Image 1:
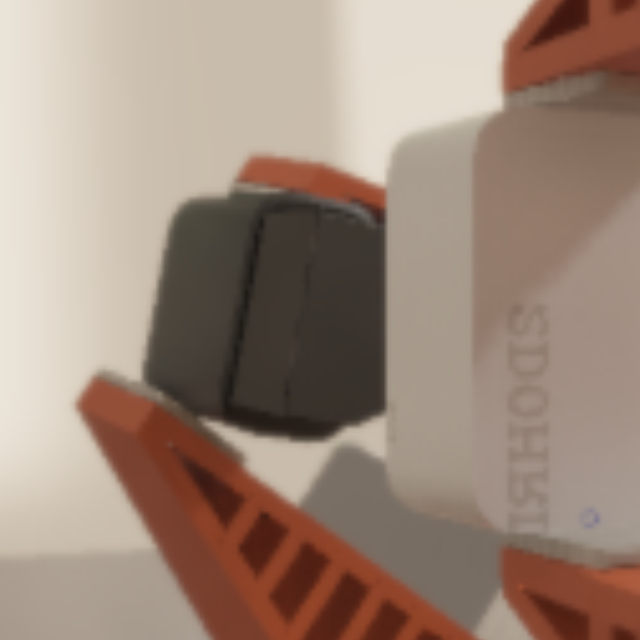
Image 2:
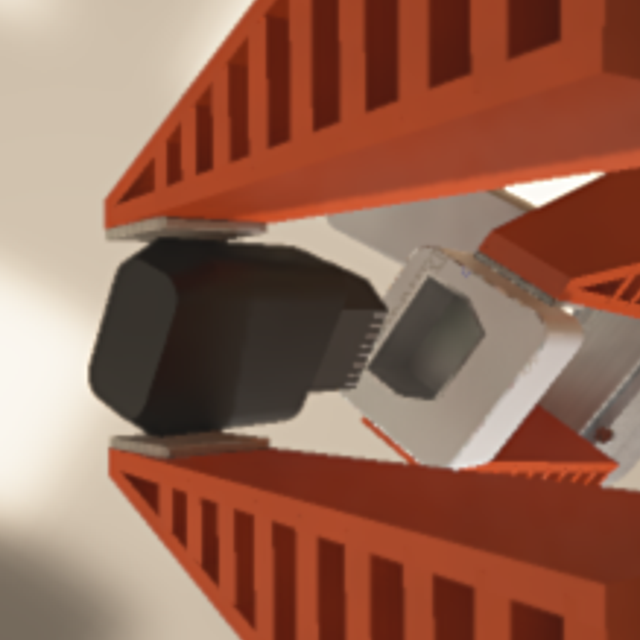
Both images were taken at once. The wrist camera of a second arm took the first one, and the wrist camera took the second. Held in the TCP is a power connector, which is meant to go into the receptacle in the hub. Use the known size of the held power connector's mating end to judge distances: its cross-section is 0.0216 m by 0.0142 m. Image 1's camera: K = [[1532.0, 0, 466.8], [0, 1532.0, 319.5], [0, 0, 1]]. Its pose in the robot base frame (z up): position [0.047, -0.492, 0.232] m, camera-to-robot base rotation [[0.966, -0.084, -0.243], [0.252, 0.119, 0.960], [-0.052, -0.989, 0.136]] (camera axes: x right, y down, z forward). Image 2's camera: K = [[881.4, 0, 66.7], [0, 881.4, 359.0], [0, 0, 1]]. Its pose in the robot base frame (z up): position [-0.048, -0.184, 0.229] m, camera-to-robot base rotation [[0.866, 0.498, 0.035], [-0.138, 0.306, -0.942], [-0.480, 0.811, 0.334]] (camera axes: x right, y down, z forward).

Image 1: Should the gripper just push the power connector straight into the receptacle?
Not yet. Tilt the power connector's tail end 3° down in the image, pivoting on its tip. Twist it 10° clockwise, as seen from its tail end. Shift the power connector 1 mm down in the image and 5 mm farther from the camera. Then push it straight in.
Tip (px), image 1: [362, 325]
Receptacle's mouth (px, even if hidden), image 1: [507, 335]
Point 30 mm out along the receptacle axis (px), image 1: [370, 333]
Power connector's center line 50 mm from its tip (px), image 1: [204, 305]
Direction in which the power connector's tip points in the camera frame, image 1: [0.48, 0.05, -0.87]
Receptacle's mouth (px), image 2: [425, 345]
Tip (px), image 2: [340, 332]
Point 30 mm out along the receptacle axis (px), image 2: [337, 342]
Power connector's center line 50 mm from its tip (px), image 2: [134, 339]
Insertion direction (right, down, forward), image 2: [0.76, 0.00, 0.65]
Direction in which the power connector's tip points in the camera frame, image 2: [0.78, -0.04, 0.63]
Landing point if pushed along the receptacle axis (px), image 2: [404, 335]
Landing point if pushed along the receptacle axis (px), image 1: [464, 325]
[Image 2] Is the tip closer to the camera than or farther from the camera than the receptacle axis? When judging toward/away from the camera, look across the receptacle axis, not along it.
Farther
